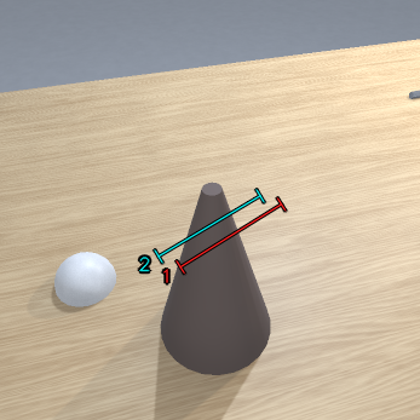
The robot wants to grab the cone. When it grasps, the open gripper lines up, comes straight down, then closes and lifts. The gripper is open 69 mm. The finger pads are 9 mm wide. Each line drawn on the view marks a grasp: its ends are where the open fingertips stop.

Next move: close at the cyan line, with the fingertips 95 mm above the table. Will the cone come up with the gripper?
Yes
